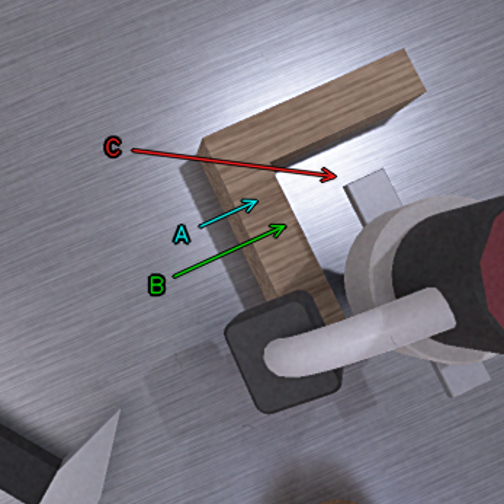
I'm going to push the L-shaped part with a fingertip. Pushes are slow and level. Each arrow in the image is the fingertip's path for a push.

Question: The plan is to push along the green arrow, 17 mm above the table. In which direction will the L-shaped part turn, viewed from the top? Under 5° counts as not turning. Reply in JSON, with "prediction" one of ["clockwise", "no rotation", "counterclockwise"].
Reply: {"prediction": "counterclockwise"}
